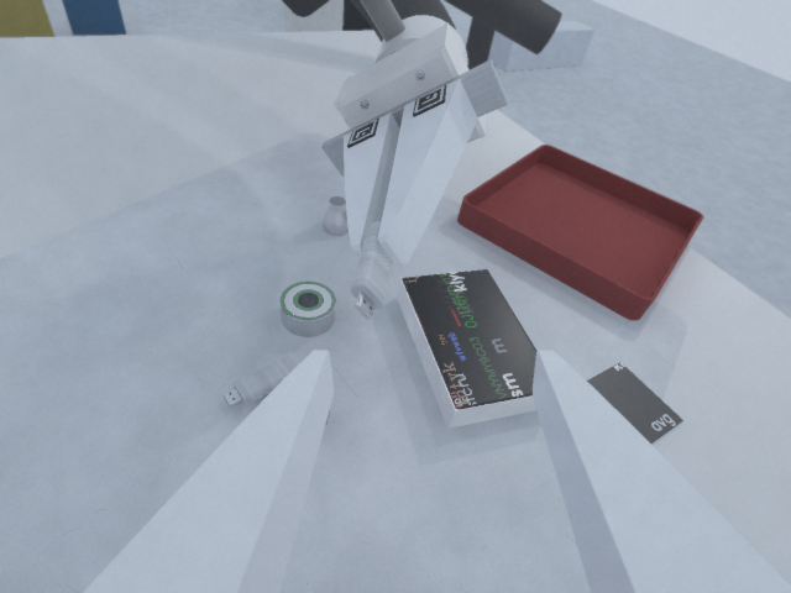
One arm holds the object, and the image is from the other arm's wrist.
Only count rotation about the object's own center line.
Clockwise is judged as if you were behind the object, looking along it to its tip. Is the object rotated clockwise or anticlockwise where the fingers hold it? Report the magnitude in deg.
clockwise, 5 degrees

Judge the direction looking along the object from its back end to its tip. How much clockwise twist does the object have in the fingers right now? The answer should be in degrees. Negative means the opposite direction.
5

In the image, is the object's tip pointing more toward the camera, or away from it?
toward
